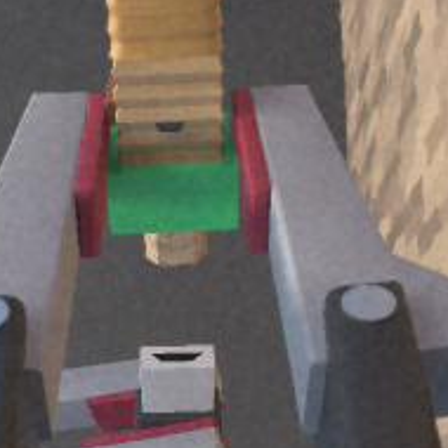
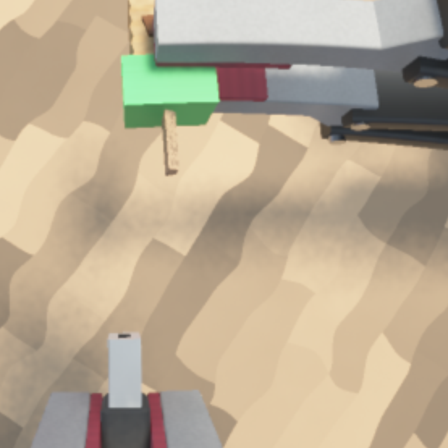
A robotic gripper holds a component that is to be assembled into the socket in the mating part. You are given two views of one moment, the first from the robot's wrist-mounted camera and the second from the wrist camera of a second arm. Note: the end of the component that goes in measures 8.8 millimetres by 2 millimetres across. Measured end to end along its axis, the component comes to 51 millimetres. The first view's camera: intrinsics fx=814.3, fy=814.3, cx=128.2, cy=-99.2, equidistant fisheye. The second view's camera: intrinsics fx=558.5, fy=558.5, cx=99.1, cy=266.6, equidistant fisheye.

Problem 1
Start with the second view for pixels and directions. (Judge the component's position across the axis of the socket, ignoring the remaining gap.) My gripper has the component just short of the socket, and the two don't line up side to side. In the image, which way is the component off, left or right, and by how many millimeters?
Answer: Right, 9.6 mm
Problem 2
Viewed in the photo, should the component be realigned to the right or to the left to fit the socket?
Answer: Left
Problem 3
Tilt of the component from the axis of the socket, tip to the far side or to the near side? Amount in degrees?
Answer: far side, 1.2°
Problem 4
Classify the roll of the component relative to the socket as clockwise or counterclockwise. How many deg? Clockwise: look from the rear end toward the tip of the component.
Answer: clockwise, 0.2°
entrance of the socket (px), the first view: (177, 357)
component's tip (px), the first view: (176, 260)
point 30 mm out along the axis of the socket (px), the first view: (174, 223)
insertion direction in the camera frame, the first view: [0.04, 0.97, 0.22]
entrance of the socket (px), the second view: (124, 335)
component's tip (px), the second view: (172, 172)
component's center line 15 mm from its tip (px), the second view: (166, 95)
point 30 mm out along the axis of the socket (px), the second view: (120, 172)
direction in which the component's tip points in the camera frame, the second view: [0.05, 1.00, -0.01]
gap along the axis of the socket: 29.9 mm
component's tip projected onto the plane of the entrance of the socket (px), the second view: (176, 334)
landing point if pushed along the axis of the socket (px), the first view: (178, 395)
